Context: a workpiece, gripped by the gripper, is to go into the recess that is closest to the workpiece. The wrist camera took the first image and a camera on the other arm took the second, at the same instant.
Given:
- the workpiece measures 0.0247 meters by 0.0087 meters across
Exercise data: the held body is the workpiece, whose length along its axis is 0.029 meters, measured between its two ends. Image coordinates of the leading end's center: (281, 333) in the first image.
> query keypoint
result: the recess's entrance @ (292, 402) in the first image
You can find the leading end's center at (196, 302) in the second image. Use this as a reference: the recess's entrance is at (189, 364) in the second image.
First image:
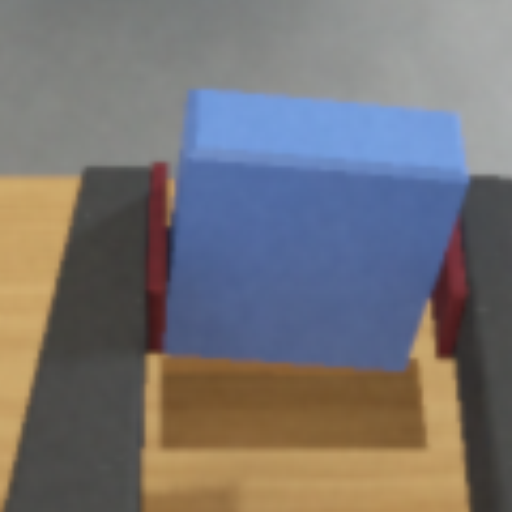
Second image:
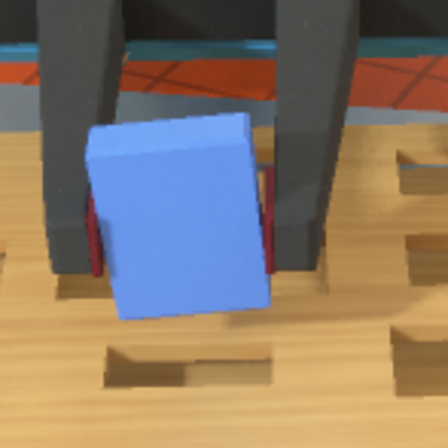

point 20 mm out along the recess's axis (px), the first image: (306, 282)
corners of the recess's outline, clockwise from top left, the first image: (161, 355), (418, 357), (428, 450), (160, 449)
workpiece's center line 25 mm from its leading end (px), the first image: (320, 162)
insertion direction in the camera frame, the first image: [-0.05, 0.60, 0.80]
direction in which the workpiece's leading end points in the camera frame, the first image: [-0.13, 0.59, 0.79]
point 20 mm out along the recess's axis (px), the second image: (180, 257)
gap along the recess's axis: 12 mm
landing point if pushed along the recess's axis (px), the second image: (200, 364)
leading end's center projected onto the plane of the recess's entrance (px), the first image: (274, 402)
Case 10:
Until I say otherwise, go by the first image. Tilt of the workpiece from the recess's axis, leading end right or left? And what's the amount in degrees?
left, 5 degrees
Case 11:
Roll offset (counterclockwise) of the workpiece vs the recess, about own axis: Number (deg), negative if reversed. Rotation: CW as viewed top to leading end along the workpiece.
-1
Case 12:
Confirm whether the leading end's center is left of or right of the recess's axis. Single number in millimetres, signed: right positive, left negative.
-2
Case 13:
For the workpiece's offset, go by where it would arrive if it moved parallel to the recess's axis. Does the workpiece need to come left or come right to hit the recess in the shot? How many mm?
Right, 2 mm
